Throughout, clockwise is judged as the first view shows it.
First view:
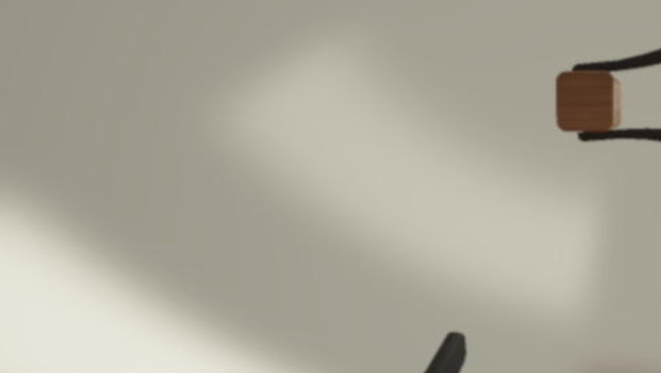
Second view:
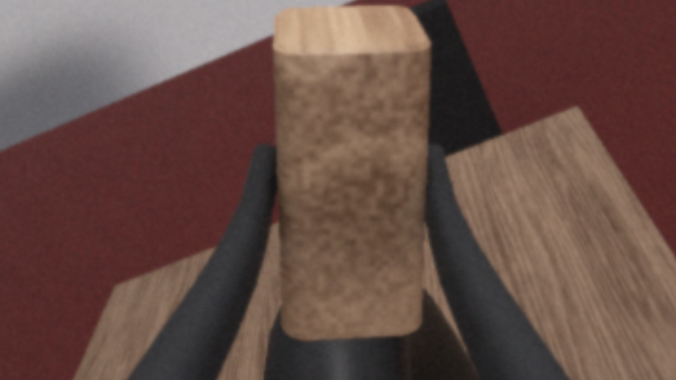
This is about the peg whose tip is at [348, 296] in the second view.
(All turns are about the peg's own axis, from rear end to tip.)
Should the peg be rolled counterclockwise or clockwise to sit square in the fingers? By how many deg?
5 deg counterclockwise
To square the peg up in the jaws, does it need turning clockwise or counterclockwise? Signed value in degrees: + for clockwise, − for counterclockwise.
-5
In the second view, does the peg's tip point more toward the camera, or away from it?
away
